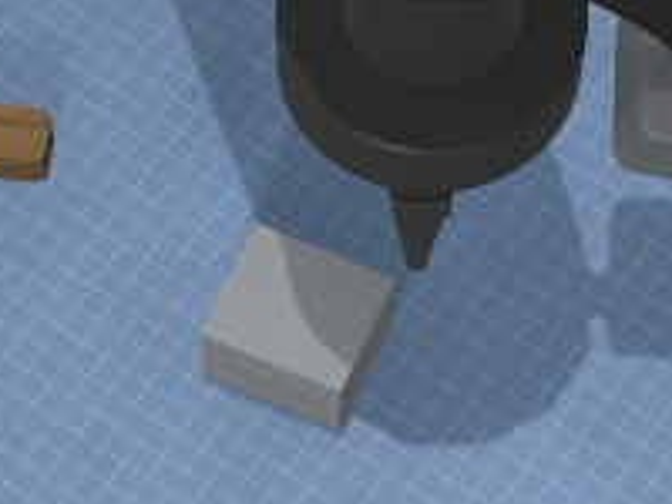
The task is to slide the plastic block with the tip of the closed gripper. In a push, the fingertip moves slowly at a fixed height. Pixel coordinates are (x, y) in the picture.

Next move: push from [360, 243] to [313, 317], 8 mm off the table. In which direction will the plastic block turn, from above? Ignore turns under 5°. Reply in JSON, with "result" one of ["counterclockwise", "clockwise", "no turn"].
{"result": "no turn"}

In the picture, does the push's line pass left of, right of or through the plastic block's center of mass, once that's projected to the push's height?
Through it

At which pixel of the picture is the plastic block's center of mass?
[298, 328]

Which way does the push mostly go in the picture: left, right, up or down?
down
